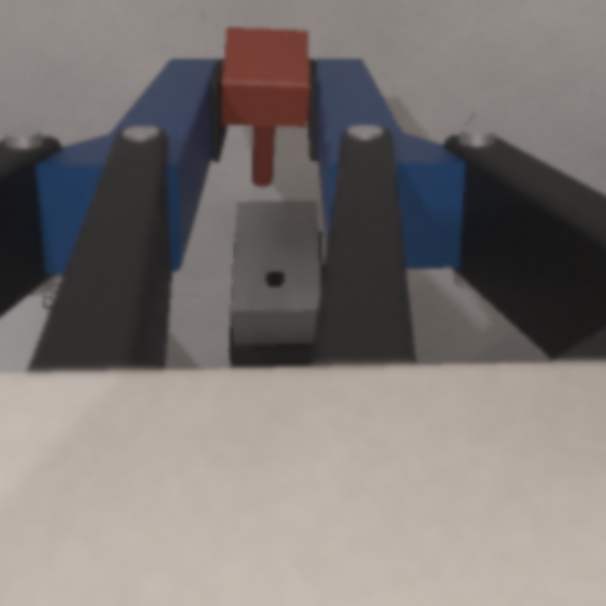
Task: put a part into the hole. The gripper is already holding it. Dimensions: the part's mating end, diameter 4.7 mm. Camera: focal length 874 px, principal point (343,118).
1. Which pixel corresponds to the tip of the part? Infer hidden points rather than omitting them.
(262,181)

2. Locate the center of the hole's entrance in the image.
(275,278)

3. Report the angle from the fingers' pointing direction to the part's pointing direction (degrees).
60°

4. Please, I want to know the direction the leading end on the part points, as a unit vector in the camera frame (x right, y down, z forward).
[-0.09, 0.70, 0.71]

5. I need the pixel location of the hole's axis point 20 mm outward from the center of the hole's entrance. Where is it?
(273,230)

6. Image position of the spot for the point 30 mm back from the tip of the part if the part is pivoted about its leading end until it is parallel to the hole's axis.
(257,80)

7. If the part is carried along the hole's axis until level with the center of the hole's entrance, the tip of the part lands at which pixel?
(266,283)

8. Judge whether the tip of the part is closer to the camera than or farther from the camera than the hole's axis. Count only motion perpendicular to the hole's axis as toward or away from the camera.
Closer

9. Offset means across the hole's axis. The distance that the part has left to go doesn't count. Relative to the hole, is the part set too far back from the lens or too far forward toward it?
Too far forward toward the lens, 1.4 mm.
